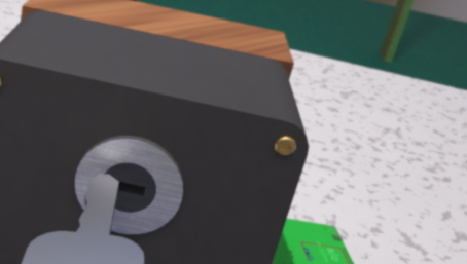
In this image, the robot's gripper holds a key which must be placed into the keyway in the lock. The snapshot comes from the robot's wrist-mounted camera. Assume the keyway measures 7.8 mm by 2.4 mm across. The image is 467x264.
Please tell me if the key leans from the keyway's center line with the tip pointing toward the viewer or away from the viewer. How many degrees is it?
0°

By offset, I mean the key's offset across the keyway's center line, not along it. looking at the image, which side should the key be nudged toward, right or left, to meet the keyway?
right

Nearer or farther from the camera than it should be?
nearer

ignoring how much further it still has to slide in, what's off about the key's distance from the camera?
it's too close

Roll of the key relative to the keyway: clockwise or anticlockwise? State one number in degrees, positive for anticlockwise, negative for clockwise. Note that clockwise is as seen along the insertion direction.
8

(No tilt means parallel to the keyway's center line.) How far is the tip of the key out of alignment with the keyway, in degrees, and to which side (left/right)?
2 degrees, left

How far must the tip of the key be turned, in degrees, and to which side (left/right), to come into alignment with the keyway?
2 degrees, right
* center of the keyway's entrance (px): (128, 187)
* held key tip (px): (104, 177)
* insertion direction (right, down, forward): [0.14, -0.36, 0.92]
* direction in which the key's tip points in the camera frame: [0.11, -0.37, 0.92]

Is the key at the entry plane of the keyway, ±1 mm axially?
no
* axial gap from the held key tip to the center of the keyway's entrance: 3.2 mm
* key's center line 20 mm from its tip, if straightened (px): (89, 224)
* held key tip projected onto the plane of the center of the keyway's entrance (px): (106, 170)
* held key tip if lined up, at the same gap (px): (126, 194)
